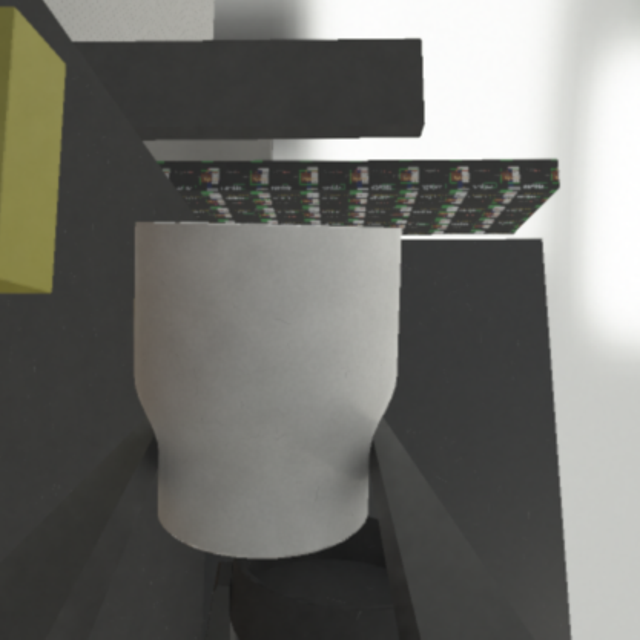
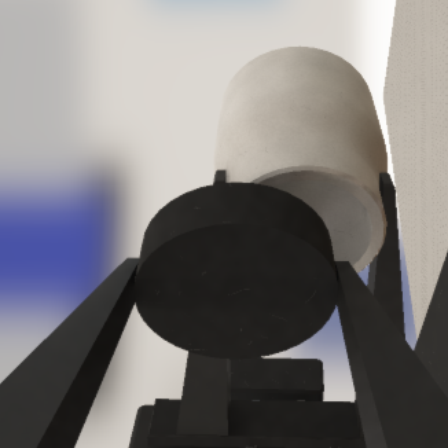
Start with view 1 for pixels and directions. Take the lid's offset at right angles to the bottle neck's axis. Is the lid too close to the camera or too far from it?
Too far
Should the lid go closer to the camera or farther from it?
Closer
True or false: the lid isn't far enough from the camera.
False
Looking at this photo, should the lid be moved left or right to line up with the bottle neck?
It should be moved left.
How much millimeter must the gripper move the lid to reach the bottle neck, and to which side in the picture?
20.9 mm to the left
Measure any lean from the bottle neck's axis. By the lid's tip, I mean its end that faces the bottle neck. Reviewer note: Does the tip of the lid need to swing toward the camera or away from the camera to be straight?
The tip needs to swing 3° toward the camera.
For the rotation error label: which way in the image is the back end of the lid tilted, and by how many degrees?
Left, 2°
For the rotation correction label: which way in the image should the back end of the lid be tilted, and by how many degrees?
Right, 2°
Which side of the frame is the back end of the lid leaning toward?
Left
